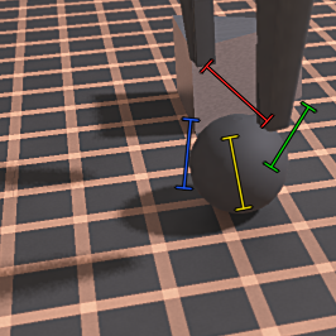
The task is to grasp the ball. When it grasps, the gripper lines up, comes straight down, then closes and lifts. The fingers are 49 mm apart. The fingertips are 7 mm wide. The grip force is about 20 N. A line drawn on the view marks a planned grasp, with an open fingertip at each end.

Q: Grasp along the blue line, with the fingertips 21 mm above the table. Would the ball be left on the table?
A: Yes
